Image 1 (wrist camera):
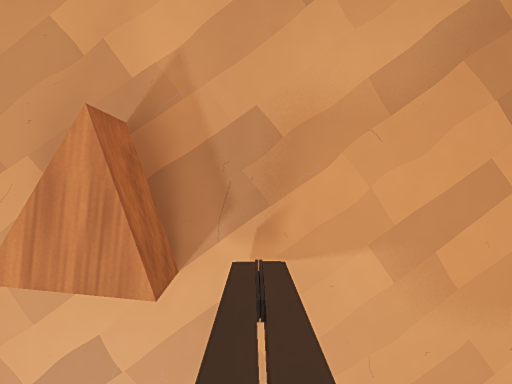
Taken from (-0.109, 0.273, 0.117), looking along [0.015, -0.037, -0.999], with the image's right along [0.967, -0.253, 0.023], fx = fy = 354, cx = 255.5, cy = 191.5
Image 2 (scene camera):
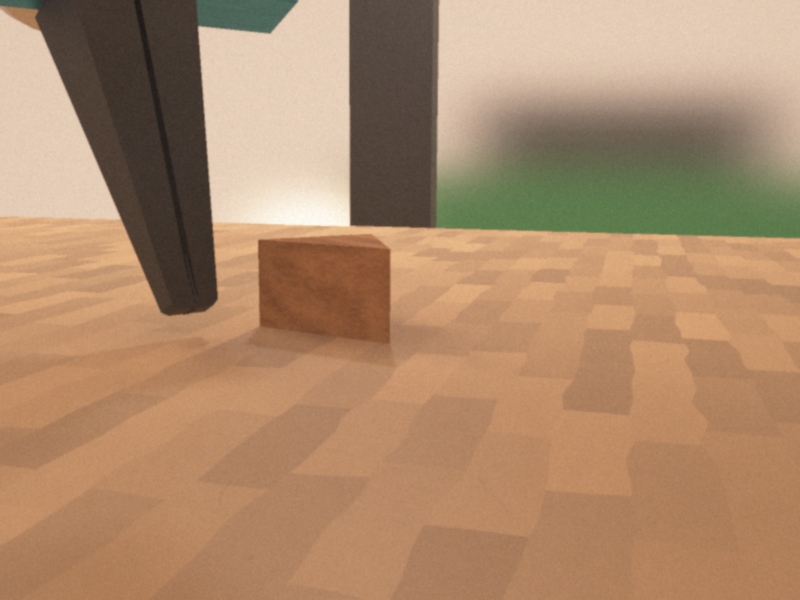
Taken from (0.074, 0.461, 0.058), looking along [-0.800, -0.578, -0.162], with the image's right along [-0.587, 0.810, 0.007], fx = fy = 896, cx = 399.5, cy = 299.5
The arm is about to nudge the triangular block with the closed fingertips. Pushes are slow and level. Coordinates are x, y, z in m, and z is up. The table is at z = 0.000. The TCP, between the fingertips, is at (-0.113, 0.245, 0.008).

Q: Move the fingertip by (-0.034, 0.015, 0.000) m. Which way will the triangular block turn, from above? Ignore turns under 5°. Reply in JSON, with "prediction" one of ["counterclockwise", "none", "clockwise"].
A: {"prediction": "clockwise"}
